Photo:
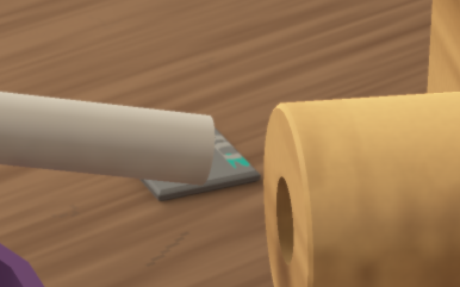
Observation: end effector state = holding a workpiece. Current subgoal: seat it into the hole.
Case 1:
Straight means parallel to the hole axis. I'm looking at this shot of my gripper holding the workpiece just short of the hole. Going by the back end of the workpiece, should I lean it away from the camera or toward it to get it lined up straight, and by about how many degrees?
Away from the camera, 6°

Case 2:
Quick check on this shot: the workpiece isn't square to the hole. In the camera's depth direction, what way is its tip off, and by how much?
Away from the camera, 6°

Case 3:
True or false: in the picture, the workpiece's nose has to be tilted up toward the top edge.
True

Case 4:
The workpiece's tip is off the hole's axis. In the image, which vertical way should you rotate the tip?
Up

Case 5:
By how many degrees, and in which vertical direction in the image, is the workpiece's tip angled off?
10° down

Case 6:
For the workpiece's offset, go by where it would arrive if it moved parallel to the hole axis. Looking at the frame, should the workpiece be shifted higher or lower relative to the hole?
Lower

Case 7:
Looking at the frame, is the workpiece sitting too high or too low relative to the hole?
Too high

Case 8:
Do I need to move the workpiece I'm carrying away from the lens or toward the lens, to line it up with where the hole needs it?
I need to move it away from the lens.

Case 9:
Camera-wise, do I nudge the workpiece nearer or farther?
farther
